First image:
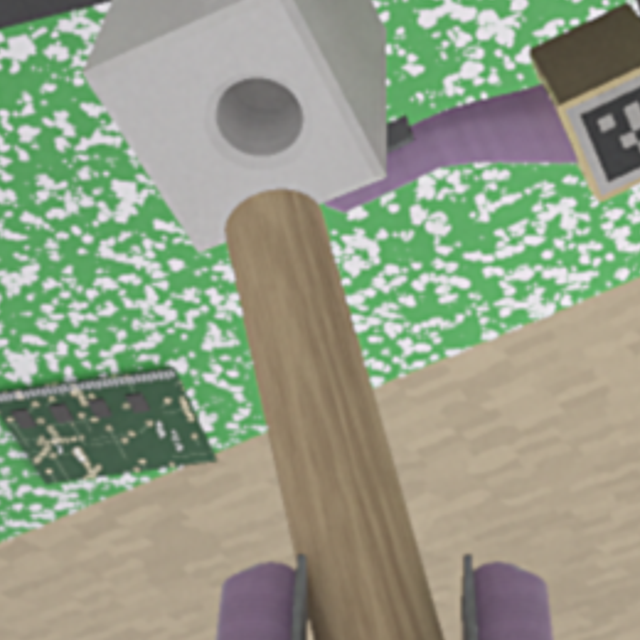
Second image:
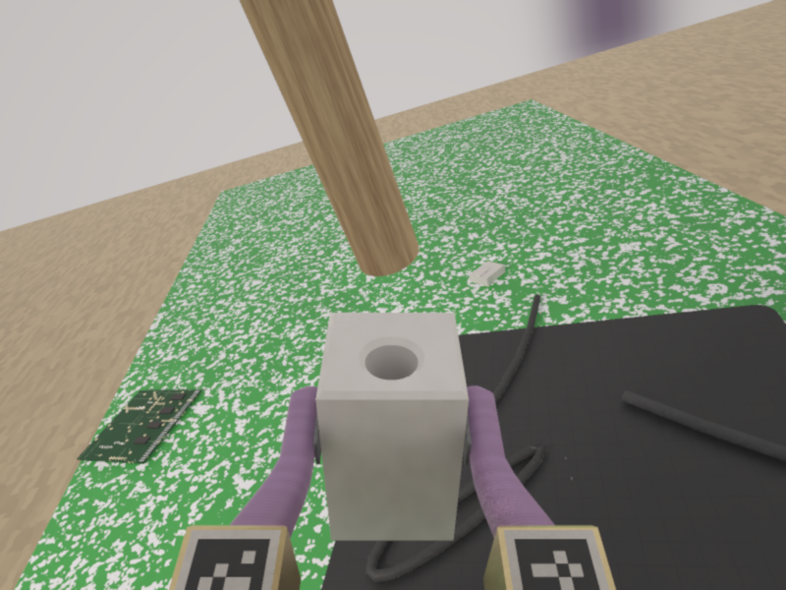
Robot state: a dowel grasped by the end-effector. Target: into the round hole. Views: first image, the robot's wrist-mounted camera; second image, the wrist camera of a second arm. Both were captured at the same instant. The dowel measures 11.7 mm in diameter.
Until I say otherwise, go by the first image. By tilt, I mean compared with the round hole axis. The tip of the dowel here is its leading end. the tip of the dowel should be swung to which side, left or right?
right
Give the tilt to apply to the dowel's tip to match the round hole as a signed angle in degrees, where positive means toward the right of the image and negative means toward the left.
+15°
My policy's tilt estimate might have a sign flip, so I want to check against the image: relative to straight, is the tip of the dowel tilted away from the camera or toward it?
The tip is tilted toward the camera.
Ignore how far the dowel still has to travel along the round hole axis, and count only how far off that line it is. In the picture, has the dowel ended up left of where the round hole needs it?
No
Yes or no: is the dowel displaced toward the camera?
Yes
